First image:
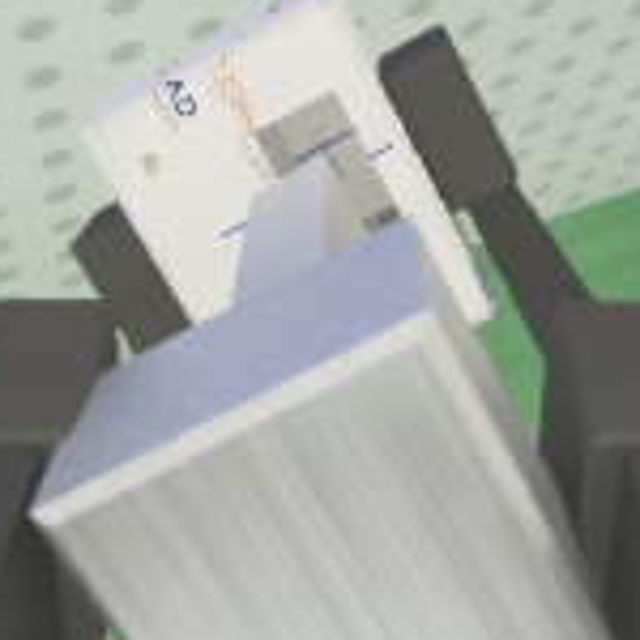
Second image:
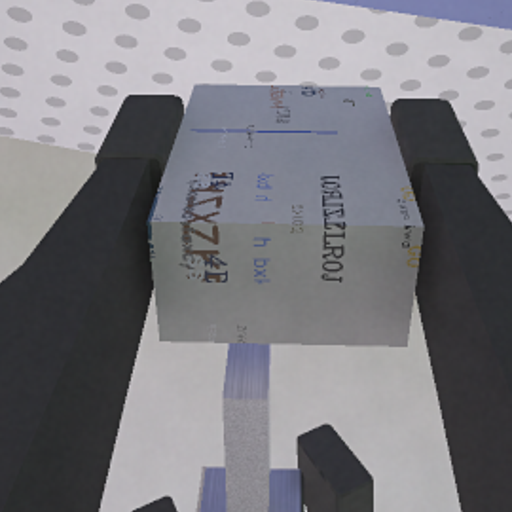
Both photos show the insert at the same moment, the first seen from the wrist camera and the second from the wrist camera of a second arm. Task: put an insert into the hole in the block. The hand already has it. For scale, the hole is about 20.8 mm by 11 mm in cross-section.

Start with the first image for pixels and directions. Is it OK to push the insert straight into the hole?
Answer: Yes. It's lined up and straight, so guide it straight in.
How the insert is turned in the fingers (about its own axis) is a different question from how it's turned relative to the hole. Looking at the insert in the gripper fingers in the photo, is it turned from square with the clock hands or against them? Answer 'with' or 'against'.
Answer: against
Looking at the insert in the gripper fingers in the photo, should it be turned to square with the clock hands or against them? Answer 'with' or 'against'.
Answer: with
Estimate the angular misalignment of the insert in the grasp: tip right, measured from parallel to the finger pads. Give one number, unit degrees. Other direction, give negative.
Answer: 0
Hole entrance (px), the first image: (334, 186)
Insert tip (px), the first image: (331, 251)
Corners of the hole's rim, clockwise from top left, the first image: (252, 133), (333, 88), (414, 238), (335, 279)
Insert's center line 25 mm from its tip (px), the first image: (331, 332)
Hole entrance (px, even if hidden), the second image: (244, 244)
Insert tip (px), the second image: (248, 361)
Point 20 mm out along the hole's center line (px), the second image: (246, 329)
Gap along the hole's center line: 28.6 mm
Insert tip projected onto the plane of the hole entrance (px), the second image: (246, 243)
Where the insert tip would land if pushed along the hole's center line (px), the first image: (331, 184)
